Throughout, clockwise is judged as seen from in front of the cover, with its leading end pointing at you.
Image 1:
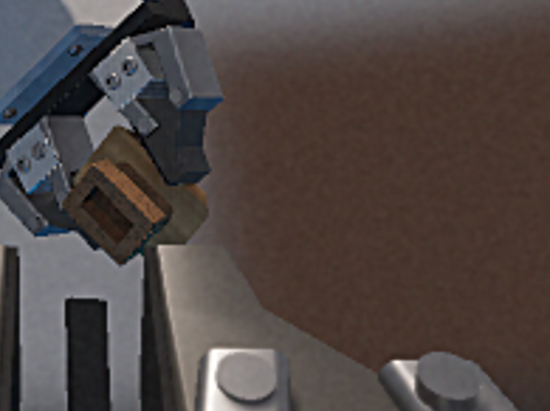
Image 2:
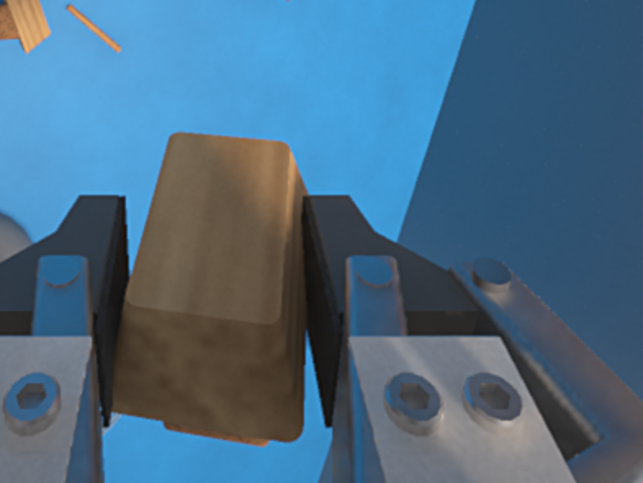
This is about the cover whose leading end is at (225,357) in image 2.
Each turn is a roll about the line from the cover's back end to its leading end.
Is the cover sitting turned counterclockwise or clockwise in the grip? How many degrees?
Counterclockwise, 10°

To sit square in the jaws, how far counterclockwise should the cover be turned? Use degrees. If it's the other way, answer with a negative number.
-10
